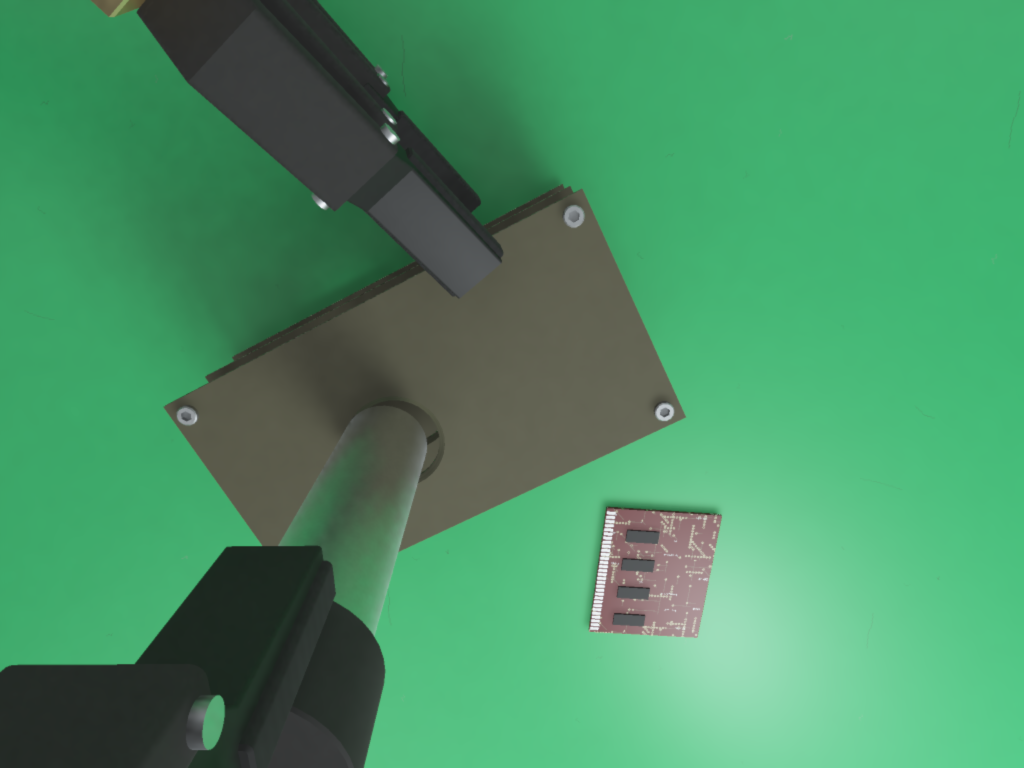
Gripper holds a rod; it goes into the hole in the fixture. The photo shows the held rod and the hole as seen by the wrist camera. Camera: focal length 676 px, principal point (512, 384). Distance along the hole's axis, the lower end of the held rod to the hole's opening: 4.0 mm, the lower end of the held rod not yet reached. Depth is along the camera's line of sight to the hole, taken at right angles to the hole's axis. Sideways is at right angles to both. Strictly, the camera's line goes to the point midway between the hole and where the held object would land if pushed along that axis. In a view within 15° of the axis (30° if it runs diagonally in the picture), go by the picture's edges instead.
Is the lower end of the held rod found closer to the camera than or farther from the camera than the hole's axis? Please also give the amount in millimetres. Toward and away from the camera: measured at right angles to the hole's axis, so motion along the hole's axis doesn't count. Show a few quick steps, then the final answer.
Tip at (386, 441), hole at (395, 442)
Gap along the axis ≈ 4.0 mm
Pushed straight in, it lands at (388, 436)
Its miss has a component of 4.1 px closer to the camera
Scale that way ≈ 2.95 px/mm
Offset = 4.1 / 2.95 = 1.4 mm
Final answer: closer, 1.4 mm

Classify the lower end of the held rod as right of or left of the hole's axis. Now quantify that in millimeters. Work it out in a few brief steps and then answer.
Tip at (386, 441), hole at (395, 442)
Gap along the axis ≈ 4.0 mm
Pushed straight in, it lands at (388, 436)
Its miss has a component of 8.7 px left
Scale that way ≈ 3.22 px/mm
Offset = 8.7 / 3.22 = 2.7 mm
Final answer: left, 2.7 mm

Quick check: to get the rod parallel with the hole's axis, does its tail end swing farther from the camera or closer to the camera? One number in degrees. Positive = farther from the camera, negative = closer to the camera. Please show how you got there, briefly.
Tip at (386, 441)
50 mm back along its center line: (348, 531)
If it were straight, that would be at (355, 522)
The difference has a component of 10.2 px farther from the camera
At about 3.73 px/mm, that's 10.2 / 3.73 = 2.7 mm
Its tail end leans asin(2.7 / 50) = 3° that way, so its tip points closer to the camera
Final answer: -3
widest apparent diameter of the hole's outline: 88 px
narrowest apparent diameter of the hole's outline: 80 px
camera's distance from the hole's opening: 21.6 cm
